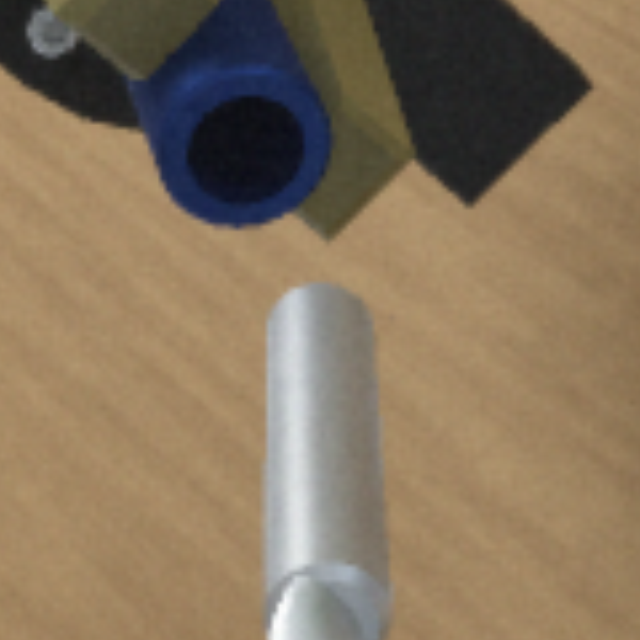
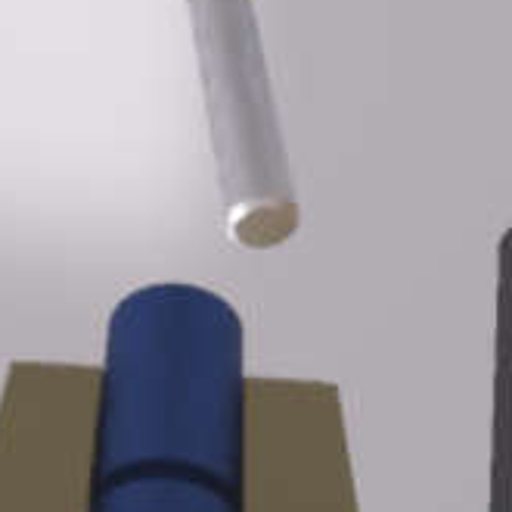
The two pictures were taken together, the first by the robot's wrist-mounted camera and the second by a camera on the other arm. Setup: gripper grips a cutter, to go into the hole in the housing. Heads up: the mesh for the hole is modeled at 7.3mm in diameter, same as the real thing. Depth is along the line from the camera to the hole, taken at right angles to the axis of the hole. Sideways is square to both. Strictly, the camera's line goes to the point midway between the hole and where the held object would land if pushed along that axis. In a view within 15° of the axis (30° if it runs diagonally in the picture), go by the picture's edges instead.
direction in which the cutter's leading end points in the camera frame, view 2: [0.07, 0.63, -0.77]
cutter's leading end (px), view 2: (264, 227)
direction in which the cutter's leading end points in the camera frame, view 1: [0.00, -0.37, 0.93]
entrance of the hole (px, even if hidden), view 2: (175, 330)
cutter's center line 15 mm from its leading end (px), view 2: (239, 102)
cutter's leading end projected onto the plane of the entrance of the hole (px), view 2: (265, 306)
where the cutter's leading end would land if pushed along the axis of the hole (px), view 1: (288, 251)
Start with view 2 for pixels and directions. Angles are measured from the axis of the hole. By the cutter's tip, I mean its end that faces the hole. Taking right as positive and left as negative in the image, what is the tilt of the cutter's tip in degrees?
8°
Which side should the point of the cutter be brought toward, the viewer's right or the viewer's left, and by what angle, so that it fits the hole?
The viewer's left, 8°
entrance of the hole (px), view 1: (246, 150)
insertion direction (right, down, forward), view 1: [-0.20, -0.38, 0.91]
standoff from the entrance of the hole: 9.4 mm
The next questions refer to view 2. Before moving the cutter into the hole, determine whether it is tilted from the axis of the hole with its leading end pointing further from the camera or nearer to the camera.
further
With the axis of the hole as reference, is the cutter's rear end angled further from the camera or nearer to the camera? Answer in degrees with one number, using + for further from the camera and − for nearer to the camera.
-8
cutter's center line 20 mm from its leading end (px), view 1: (325, 510)
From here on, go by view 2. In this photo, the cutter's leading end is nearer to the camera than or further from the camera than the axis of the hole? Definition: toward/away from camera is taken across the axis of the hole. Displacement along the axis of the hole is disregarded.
nearer
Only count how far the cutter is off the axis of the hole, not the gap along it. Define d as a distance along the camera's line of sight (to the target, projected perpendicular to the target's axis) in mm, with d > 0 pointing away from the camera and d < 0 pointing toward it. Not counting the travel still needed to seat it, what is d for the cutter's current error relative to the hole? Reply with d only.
-2.9
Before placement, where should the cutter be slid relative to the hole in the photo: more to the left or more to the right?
It should be slid more to the left.
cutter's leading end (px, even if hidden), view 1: (320, 325)
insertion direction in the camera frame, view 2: [-0.08, 0.53, -0.85]
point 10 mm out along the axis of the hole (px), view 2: (180, 246)
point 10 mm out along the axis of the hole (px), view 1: (278, 225)
